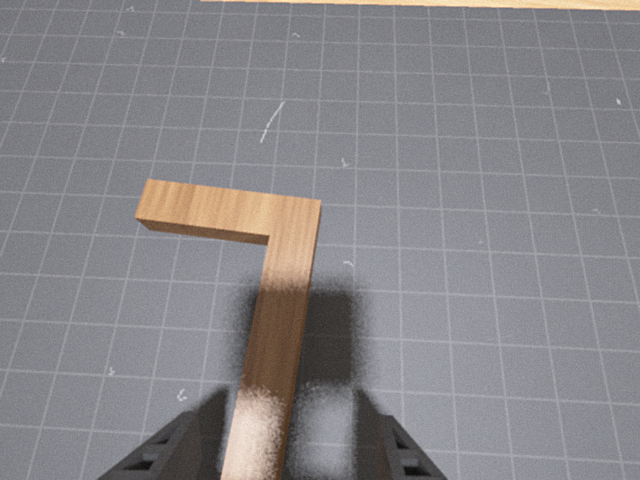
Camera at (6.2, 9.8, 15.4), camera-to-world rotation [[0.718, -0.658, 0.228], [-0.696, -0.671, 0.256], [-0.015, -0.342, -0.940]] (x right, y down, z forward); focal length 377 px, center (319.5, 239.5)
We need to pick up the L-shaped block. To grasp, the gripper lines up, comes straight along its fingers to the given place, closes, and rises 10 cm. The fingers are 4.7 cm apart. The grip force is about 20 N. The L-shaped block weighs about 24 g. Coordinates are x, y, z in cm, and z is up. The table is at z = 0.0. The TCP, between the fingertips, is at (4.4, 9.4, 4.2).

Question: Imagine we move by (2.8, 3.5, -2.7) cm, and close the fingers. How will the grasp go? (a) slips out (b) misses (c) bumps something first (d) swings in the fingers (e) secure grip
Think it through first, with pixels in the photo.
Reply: Open fingertips: (225, 292) and (351, 294)
Their height above the table: 1.5 cm
Way in: clear.
The fingers overlap it by 0.4 cm from their tips.
Width at the pads: 1.8 cm
Once gripped, the pads press on it about 10° from head-on.
Weight: about 24 g
Center of mass: (253, 283)
The pads can hold that.
Answer: e

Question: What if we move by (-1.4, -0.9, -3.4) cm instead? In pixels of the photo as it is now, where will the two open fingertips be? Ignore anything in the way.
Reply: (215, 475) and (355, 478)
